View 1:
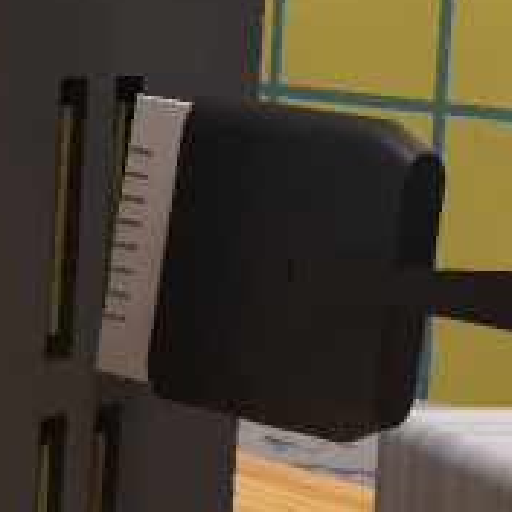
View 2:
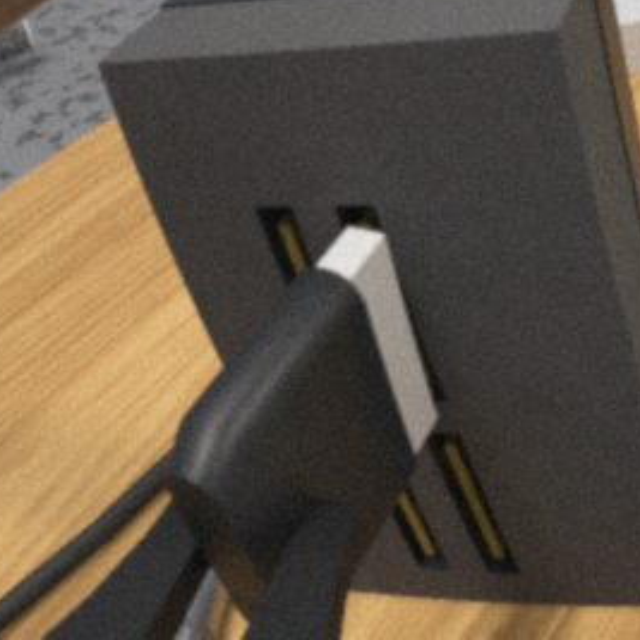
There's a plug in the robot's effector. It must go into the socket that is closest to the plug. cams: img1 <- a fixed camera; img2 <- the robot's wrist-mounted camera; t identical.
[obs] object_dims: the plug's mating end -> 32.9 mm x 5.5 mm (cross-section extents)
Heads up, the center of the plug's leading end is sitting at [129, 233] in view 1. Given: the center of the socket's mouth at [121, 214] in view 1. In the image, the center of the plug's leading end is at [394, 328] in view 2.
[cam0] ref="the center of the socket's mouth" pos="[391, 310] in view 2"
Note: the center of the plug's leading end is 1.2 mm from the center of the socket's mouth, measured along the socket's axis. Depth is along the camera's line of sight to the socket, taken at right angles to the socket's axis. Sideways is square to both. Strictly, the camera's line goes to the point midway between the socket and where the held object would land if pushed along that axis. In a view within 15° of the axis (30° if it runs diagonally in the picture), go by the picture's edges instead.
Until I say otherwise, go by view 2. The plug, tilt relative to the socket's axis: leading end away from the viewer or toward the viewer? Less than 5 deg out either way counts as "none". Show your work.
If it were straight, the plug would be seen about 46° from end-on
It's seen about 53° from end-on
Its tail end leans 53 - 46 = 7° away from the viewer, so its leading end points toward the viewer
So: Toward
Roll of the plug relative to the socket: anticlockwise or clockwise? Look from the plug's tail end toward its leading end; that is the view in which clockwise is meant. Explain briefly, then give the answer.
Across its leading end, its midline runs from [376, 324] to [412, 332]
Matched to the socket, that would run from [377, 326] to [412, 330]
So it's rolled about 6° clockwise
So: Clockwise
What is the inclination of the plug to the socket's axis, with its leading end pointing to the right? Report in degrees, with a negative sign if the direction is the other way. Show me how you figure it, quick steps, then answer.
Leading end at [394, 328]
30 mm back along its center line: [282, 492]
If it were straight, that would be at [317, 494]
The difference has a component of 32.5 px to the left
At about 9.0 px/mm, that's 32.5 / 9.0 = 3.6 mm
Its tail end leans asin(3.6 / 30) = 7° that way, so its leading end points to the right
So: 7
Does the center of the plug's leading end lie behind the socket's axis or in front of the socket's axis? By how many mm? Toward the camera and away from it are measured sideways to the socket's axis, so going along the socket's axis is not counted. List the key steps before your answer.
View 2: leading end at [394, 328], socket at [391, 310]
View 1: leading end at [129, 233], socket at [121, 214]
Let g be the gap along the axis, d the offset away from view 2's camera, and s the offset to the right in view 2
s ≈ 1.4 mm
In view 2 it looks 2.0 mm out along the axis: 0.71 g + 0.71 d = 2.0
In view 1 it looks 1.3 mm out along the axis: 0.85 g - 0.26 d + 0.46 s = 1.3
Solving: g = 1.3 mm, d = 1.6 mm
So: 1.6 mm behind
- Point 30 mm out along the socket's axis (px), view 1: [342, 244]
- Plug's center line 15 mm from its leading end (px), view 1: [224, 252]
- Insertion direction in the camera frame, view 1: [-0.84, -0.05, 0.54]
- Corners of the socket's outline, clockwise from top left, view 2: [333, 205], [374, 204], [447, 402], [409, 401]
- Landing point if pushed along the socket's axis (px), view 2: [397, 322]
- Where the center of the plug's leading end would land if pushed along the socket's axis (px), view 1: [120, 231]
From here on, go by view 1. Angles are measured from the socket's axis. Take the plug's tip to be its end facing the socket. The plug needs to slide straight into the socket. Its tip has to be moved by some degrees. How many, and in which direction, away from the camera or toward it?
9 degrees, toward the camera.
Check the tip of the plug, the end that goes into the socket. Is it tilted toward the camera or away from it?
Away from it
